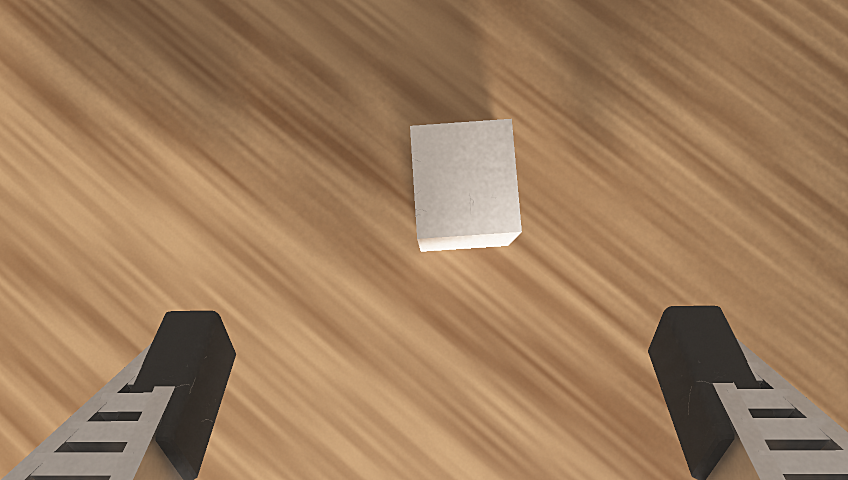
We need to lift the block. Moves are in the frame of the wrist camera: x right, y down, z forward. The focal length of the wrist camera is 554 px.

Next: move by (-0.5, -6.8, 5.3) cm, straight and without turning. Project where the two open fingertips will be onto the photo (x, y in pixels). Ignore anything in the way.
(276, 71) and (562, 65)

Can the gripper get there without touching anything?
No
